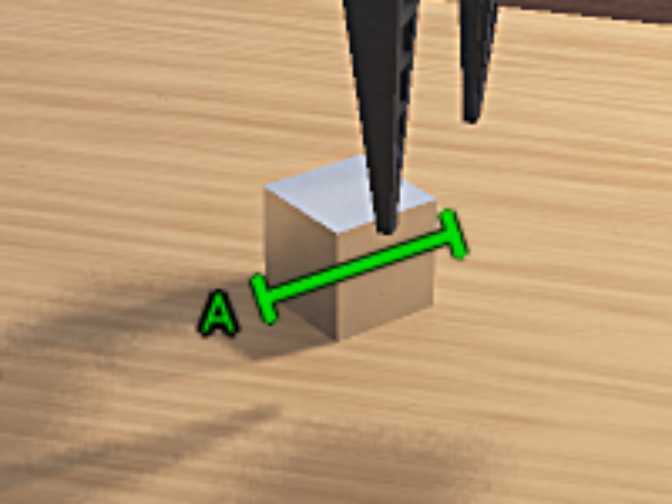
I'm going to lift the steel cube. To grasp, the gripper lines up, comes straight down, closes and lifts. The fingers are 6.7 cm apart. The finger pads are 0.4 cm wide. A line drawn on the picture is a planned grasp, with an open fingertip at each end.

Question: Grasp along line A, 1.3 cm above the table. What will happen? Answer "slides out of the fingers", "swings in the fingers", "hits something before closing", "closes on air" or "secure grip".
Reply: secure grip
